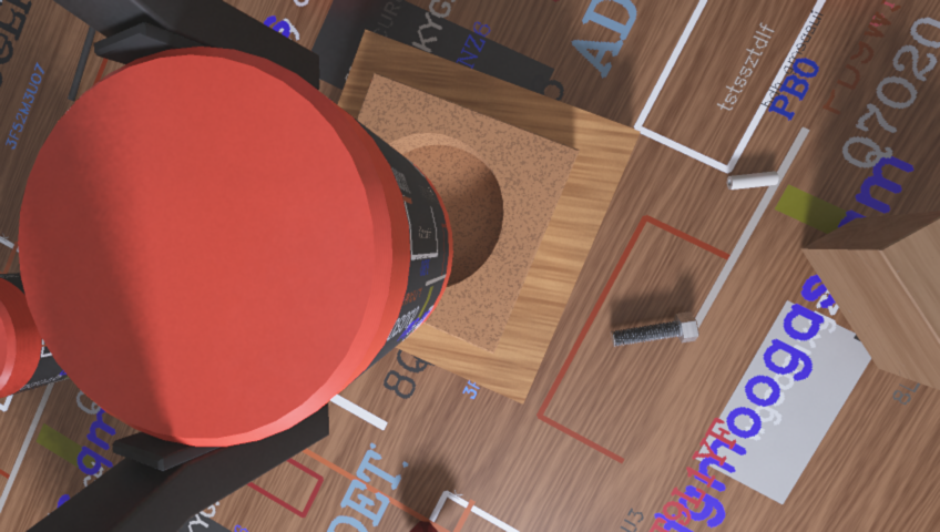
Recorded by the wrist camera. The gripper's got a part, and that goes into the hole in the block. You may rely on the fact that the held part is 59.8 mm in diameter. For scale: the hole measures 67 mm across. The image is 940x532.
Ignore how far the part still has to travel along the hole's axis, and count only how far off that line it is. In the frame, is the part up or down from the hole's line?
It's down from the line in the frame.
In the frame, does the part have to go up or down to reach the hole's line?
It has to go up in the frame.
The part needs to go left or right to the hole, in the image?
Right
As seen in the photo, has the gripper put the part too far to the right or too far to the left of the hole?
It has put it too far to the left.
